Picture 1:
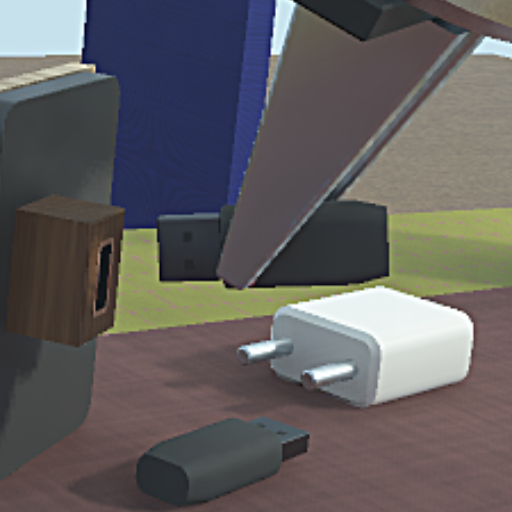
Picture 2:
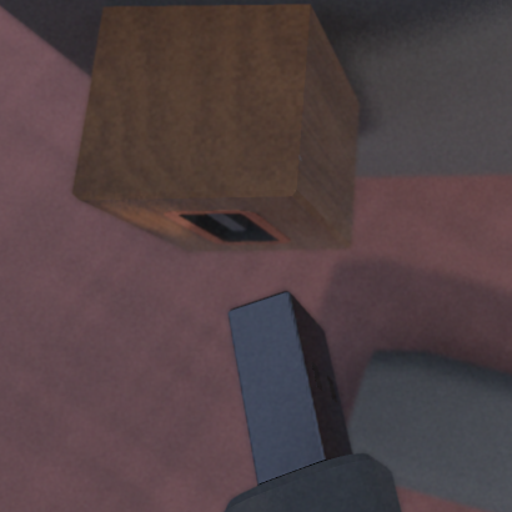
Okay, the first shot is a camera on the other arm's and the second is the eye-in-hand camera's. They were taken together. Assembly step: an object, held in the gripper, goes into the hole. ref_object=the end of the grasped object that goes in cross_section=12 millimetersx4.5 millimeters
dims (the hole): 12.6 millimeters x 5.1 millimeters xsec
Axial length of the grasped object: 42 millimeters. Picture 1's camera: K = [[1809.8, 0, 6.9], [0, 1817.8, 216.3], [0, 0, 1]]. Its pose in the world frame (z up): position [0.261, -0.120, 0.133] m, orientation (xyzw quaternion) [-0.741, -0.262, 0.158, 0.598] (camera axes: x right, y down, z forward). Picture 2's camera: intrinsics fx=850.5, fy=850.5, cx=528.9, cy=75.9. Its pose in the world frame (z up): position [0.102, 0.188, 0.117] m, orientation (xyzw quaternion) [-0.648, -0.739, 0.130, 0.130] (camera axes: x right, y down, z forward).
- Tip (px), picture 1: [158, 248]
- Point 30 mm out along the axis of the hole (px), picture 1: [254, 308]
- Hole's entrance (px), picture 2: [232, 228]
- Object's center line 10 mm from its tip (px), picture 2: [307, 454]
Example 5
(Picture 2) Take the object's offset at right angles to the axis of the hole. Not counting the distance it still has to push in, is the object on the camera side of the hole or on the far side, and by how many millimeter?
On the camera side, 7.3 mm.
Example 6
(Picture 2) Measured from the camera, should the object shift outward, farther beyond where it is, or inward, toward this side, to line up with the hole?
Outward
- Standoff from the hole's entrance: 8.2 mm
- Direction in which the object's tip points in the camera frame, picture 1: [-0.99, 0.04, 0.16]
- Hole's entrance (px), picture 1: [103, 277]
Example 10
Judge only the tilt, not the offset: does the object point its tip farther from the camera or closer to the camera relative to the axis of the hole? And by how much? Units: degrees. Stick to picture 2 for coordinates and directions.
14° farther
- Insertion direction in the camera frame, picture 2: [-0.02, -0.93, 0.36]
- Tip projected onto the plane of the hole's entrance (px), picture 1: [118, 241]
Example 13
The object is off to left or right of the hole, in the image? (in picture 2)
Right
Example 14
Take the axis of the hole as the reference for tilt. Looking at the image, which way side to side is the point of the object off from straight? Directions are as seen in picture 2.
Left
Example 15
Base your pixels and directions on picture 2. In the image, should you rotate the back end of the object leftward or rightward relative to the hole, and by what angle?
Leftward, 15°
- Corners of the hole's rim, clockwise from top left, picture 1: [100, 247], [111, 242], [105, 306], [94, 312]
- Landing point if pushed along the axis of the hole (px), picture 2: [287, 212]
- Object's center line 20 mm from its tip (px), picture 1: [265, 245]
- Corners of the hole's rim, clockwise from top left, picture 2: [176, 213], [241, 212], [281, 241], [225, 242]
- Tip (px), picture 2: [279, 319]
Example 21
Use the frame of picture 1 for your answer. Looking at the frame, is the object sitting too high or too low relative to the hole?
Too high
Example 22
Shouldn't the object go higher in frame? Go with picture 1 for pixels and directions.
No
